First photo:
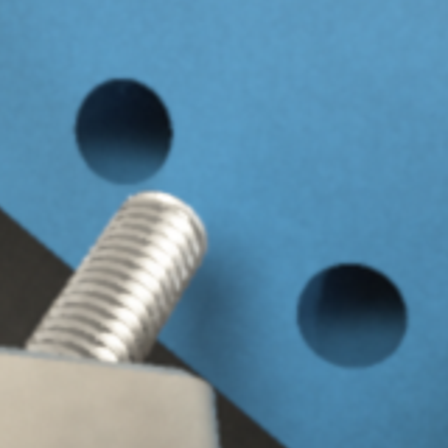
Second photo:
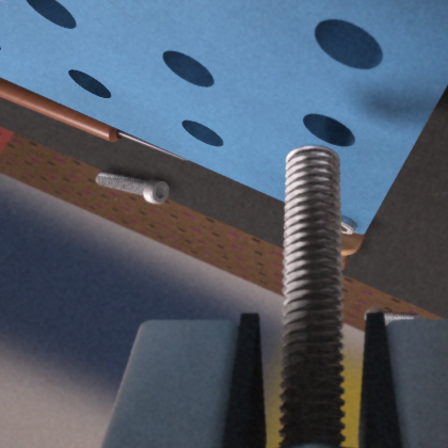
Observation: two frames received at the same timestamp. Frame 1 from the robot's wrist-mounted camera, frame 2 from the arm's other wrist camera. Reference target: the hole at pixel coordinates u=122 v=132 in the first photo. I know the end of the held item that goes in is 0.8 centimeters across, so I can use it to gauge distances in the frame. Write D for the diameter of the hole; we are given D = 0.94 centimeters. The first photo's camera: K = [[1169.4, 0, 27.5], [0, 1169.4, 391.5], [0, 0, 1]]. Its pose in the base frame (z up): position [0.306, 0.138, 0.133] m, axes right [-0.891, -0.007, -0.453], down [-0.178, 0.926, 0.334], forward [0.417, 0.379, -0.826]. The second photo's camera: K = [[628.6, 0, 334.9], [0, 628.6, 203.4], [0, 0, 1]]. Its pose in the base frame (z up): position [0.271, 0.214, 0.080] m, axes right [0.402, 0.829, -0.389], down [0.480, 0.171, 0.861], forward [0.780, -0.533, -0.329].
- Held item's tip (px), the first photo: (163, 229)
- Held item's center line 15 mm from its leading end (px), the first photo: (84, 354)
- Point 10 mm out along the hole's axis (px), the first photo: (75, 151)
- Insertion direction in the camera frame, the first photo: [0.45, -0.33, 0.83]
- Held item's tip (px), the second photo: (313, 158)
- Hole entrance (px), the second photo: (329, 130)
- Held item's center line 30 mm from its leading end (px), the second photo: (312, 365)
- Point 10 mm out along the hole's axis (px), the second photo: (304, 182)
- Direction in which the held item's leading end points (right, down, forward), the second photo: [-0.02, -0.87, 0.49]
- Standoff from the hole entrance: 9.6 mm
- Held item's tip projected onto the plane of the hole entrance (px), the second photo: (338, 105)
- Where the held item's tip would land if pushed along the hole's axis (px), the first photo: (203, 205)

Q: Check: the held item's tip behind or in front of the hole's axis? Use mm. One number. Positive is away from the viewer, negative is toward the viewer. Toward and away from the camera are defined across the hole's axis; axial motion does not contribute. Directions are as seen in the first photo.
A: -3.9

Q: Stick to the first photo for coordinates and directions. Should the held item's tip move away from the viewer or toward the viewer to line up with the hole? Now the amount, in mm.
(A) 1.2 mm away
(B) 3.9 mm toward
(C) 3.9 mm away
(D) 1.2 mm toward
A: C

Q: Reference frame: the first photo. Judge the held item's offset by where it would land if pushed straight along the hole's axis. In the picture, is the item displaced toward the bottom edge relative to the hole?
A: Yes

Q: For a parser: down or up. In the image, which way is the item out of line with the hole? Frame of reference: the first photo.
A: down

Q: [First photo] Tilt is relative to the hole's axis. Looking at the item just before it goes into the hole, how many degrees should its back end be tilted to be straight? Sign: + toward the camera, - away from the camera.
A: +15°

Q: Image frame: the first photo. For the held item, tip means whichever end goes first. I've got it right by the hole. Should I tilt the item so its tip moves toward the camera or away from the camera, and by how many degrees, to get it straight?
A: Tip away from the camera, 15°

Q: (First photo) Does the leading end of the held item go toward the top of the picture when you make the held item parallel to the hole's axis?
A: No

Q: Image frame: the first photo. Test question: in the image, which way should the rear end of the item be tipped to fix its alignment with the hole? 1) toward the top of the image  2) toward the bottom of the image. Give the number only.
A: 1

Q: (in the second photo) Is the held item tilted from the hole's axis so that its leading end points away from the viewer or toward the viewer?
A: Away

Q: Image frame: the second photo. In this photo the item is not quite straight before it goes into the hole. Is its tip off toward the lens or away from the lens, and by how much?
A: Away from the lens, 14°
